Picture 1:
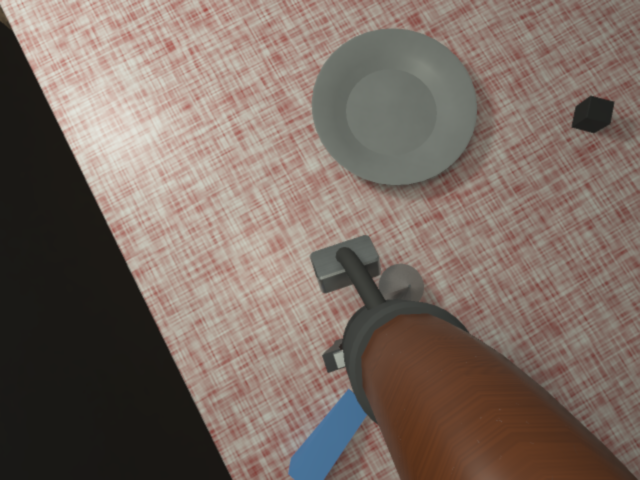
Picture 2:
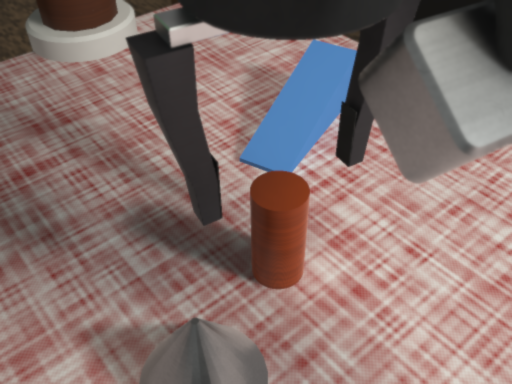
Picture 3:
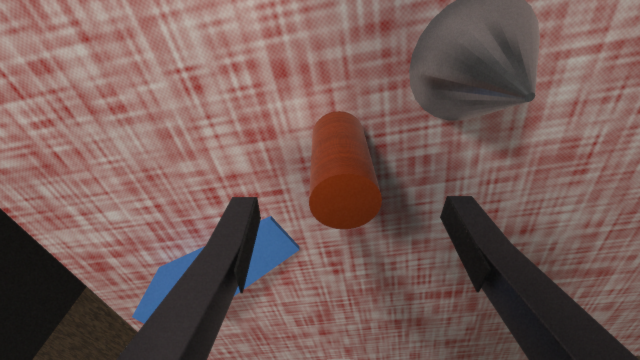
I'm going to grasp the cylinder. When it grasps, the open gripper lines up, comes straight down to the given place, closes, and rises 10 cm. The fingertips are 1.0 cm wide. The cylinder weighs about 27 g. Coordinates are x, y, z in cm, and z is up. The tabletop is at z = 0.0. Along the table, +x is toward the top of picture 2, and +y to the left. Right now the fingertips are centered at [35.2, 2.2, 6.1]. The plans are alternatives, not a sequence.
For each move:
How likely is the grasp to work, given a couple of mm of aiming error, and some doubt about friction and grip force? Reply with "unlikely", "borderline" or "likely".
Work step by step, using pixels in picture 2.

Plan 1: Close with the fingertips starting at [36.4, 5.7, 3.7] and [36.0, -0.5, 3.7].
Open fingertips: [208, 207] and [339, 210]
Their height above the table: 3.7 cm
Way in: clear.
The fingers overlap it by 1.7 cm from their tips.
Width at the pads: 2.6 cm
Once gripped, the pads press on it about 5° from head-on.
Weight: about 27 g
Center of mass: [278, 232], 0.6 cm horizontally from the middle of where it's gripped
The pads can hold that.
Answer: likely

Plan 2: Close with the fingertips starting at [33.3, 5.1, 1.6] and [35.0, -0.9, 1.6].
Open fingertips: [219, 285] and [345, 256]
Their height above the table: 1.6 cm
Way in: clear.
The fingers overlap it by 3.8 cm from their tips.
They only catch its edge, so the first finger pushes it aside.
Answer: unlikely

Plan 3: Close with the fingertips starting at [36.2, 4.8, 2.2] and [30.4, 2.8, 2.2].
Open fingertips: [226, 230] and [271, 334]
Their height above the table: 2.2 cm
Way in: clear.
Between the pads: nothing. They close 0.4 cm to the side of it.
Answer: unlikely

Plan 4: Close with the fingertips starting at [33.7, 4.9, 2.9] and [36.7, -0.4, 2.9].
Open fingertips: [221, 261] and [335, 212]
Their height above the table: 2.9 cm
Way in: clear.
The fingers overlap it by 2.5 cm from their tips.
Width at the pads: 2.6 cm
Once gripped, the pads press on it head-on.
Weight: about 27 g
Center of mass: [278, 232], 0.4 cm horizontally from the middle of where it's gripped
The pads can hold that.
Answer: likely

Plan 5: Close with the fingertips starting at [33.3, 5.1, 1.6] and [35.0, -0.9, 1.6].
Open fingertips: [219, 285] and [345, 256]
Their height above the table: 1.6 cm
Way in: clear.
The fingers overlap it by 3.8 cm from their tips.
They only catch its edge, so the first finger pushes it aside.
Answer: unlikely
